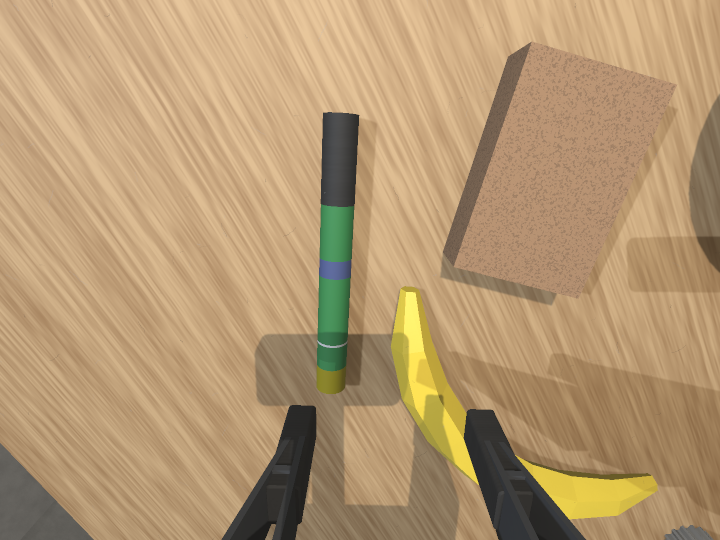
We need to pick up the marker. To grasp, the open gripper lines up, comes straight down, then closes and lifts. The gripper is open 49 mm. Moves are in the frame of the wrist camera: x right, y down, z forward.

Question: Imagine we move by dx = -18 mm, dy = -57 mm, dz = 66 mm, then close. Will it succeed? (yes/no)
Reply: yes

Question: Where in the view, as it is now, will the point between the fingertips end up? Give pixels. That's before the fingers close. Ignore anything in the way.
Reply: (344, 256)

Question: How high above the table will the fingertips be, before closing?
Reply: 7 mm
